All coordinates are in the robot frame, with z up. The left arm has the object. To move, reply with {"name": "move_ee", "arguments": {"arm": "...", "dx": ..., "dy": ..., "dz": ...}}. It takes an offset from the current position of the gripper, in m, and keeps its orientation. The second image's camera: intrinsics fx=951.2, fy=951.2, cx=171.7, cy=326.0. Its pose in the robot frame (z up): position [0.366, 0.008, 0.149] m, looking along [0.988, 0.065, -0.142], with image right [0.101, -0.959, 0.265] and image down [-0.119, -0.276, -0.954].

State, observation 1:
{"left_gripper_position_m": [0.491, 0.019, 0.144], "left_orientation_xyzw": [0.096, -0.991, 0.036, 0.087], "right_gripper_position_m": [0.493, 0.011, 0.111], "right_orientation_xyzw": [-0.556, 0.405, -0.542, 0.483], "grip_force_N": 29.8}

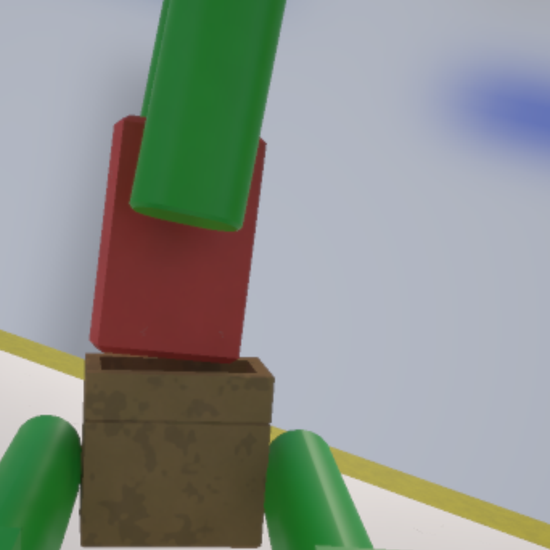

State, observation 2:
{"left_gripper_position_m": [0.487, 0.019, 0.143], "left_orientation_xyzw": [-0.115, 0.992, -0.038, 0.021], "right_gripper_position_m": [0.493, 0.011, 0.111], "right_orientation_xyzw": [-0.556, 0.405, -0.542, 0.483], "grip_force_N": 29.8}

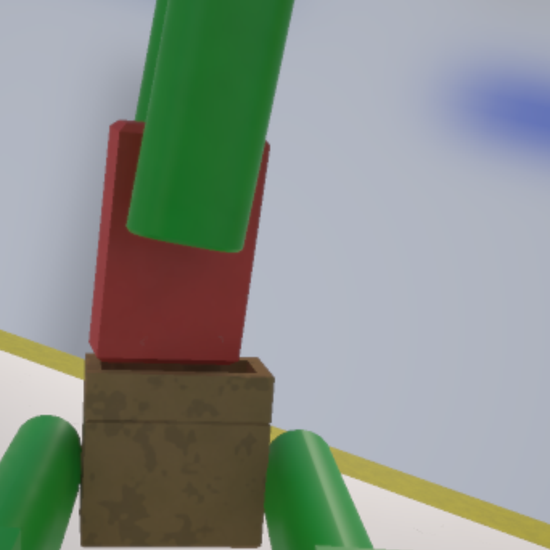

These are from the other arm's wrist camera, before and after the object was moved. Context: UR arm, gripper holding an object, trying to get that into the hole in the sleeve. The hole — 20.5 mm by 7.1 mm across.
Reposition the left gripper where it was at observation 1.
{"name": "move_ee", "arguments": {"arm": "left", "dx": 0.004, "dy": 0.000, "dz": 0.001}}

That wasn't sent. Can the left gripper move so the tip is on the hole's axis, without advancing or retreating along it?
{"name": "move_ee", "arguments": {"arm": "left", "dx": 0.001, "dy": -0.002, "dz": 0.000}}

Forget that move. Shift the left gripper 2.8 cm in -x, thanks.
{"name": "move_ee", "arguments": {"arm": "left", "dx": -0.028, "dy": 0.000, "dz": 0.000}}
